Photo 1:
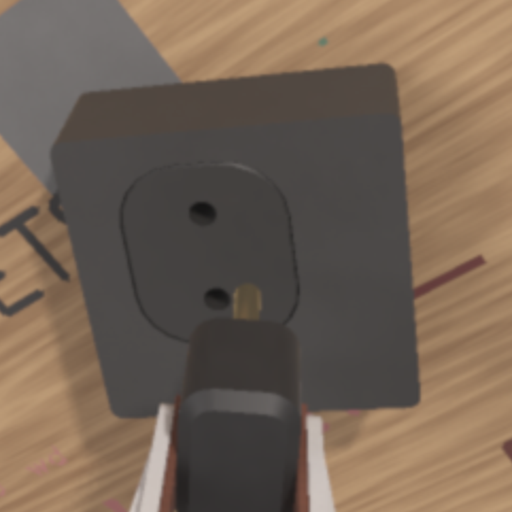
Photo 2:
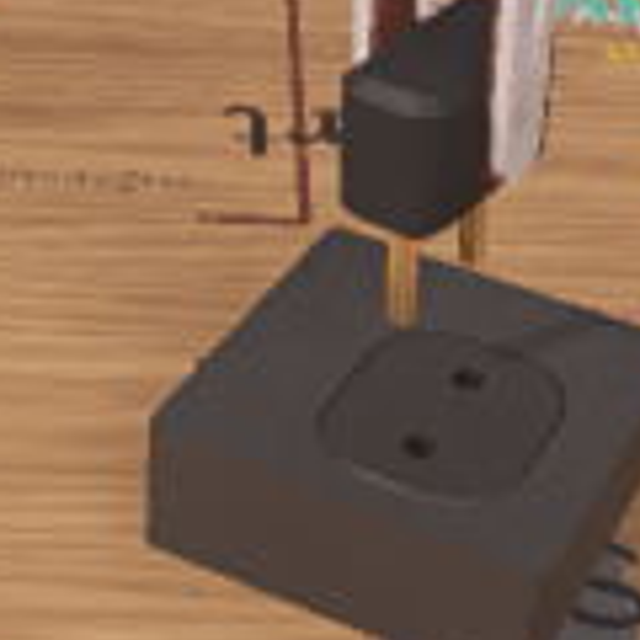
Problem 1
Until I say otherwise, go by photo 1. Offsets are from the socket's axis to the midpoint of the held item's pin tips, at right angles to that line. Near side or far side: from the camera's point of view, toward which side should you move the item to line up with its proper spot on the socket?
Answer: Near side
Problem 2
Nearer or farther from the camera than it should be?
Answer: farther
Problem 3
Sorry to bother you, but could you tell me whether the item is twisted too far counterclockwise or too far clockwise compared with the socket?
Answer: Clockwise
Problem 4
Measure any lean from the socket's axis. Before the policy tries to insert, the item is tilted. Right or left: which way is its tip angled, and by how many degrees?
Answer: Left, 2 degrees
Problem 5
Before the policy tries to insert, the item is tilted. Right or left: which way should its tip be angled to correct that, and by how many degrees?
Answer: Right, 2 degrees
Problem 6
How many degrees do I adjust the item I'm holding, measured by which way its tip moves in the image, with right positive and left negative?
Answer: 2°
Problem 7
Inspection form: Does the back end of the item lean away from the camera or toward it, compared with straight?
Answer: The back end leans 3° toward the camera.
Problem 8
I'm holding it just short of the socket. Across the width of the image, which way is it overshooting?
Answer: To the right.
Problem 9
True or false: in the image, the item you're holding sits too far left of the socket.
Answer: False
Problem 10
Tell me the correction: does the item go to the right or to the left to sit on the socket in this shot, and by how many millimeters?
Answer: To the left, 8.8 millimeters
